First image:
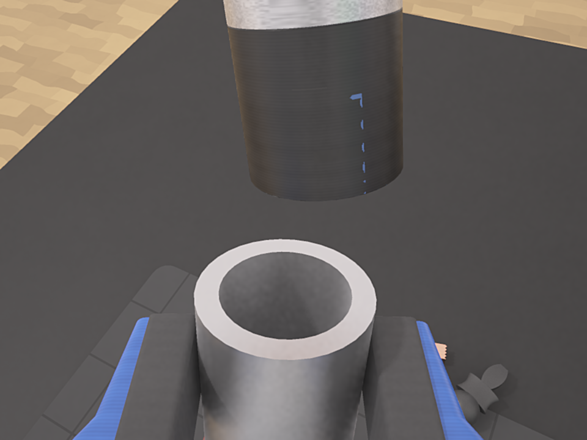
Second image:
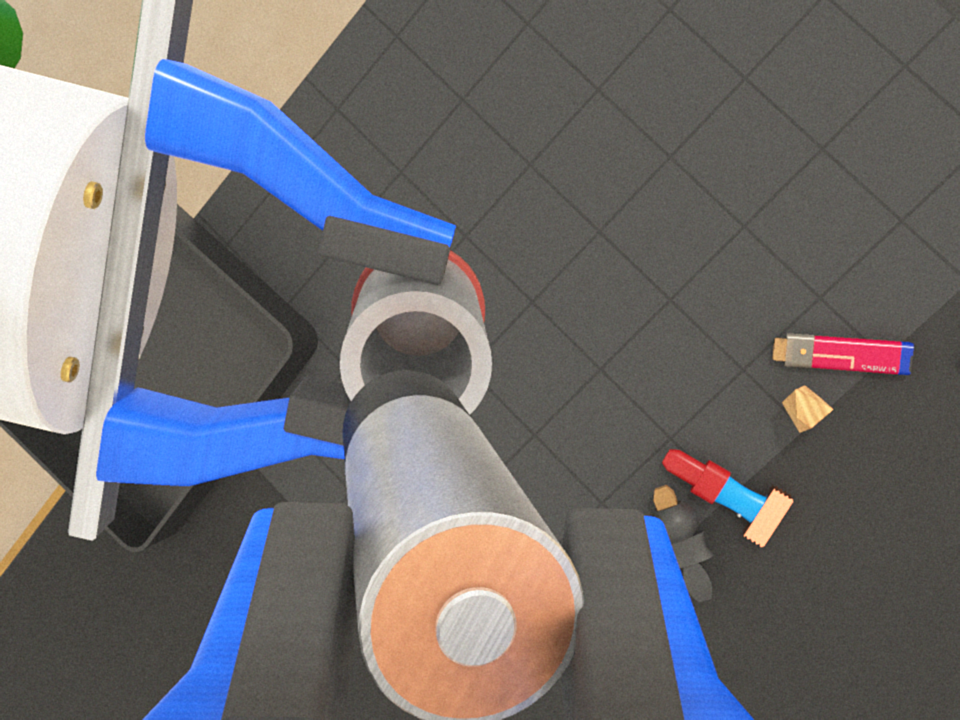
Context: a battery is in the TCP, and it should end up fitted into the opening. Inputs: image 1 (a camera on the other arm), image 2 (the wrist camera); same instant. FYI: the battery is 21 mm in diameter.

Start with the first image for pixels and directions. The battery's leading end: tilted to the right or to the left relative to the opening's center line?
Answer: Right
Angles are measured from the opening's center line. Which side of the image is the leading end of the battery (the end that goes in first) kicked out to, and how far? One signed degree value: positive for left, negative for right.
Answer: -9°
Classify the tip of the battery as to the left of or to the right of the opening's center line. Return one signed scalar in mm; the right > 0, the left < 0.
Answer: 4.8
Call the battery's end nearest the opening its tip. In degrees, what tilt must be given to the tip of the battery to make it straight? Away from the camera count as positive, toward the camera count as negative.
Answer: +4°
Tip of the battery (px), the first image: (325, 169)
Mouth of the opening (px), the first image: (285, 291)
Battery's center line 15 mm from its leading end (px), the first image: (317, 58)
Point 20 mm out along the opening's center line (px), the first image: (290, 182)
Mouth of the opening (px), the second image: (416, 365)
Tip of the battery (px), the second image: (405, 430)
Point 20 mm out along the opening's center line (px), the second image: (414, 400)
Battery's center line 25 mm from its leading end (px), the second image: (421, 474)
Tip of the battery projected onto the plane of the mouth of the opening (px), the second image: (407, 387)
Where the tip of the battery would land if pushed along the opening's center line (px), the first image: (315, 294)
